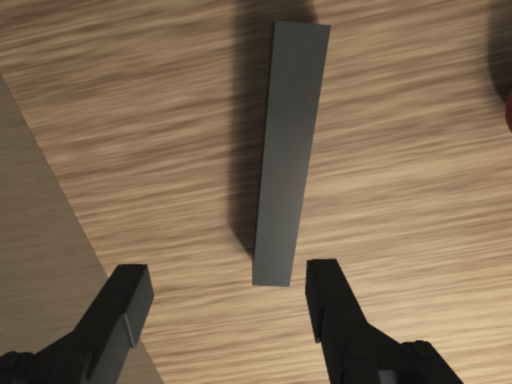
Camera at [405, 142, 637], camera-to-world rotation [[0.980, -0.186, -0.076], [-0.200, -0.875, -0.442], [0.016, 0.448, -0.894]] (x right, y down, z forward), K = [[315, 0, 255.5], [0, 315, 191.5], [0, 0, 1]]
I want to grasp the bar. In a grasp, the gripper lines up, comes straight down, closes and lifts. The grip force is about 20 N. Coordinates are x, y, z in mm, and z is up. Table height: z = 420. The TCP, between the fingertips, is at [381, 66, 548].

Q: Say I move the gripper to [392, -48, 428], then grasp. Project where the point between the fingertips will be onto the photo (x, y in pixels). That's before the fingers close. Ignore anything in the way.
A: [281, 278]

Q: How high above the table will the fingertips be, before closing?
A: 8 mm

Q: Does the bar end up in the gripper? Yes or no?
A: No

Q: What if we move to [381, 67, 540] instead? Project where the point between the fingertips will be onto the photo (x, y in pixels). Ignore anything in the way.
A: [229, 261]

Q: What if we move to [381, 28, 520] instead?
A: [250, 296]

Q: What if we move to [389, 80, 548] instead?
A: [241, 243]

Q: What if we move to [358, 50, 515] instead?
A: [193, 263]

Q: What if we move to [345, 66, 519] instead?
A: [154, 246]

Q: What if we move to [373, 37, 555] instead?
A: [224, 350]

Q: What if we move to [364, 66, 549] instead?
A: [184, 287]

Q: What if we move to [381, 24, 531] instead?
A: [251, 318]
